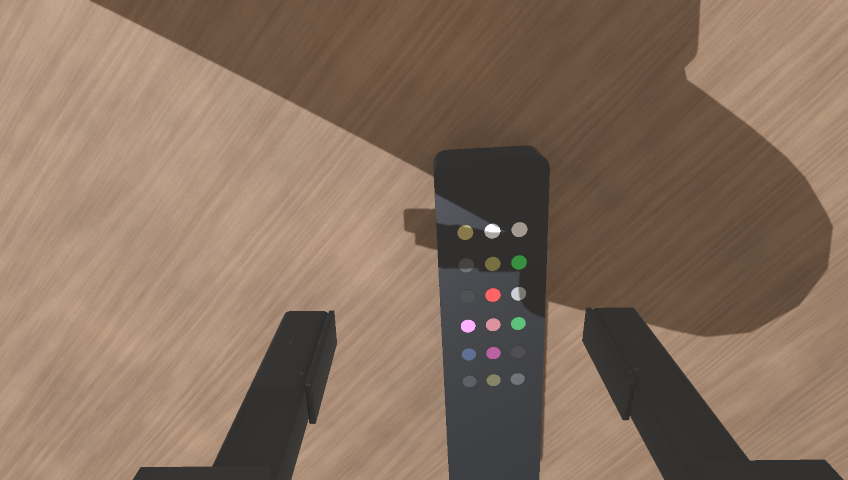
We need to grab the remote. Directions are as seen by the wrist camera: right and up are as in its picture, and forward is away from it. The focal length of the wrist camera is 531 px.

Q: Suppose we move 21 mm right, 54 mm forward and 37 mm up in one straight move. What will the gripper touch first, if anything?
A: Nothing

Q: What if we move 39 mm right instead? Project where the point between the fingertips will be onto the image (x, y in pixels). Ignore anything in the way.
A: (598, 324)

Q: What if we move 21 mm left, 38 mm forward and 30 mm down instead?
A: (392, 393)
